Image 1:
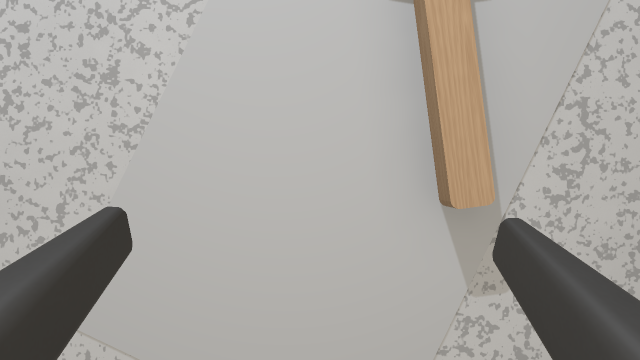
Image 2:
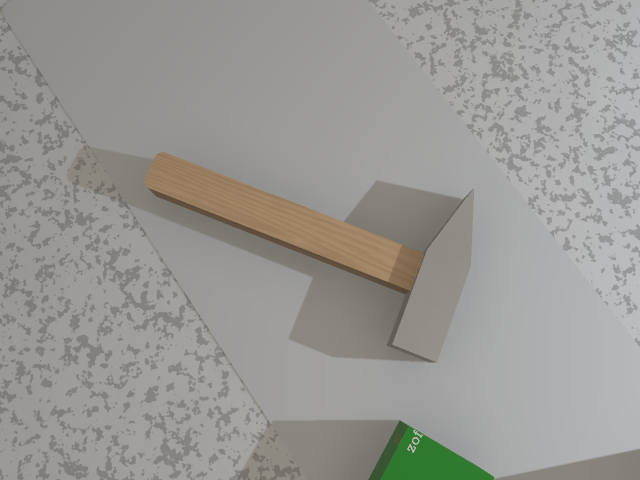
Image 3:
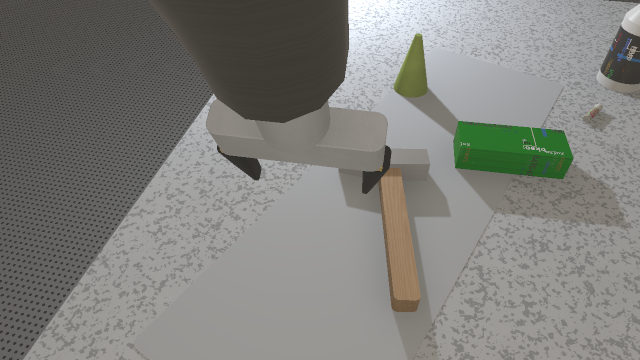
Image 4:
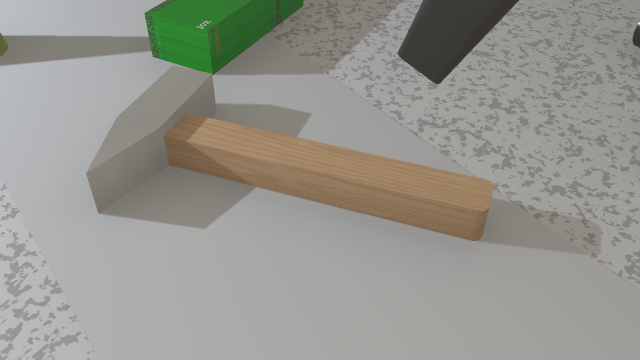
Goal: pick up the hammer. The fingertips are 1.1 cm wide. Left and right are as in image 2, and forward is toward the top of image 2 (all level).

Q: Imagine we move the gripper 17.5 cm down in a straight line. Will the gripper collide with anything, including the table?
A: Yes.
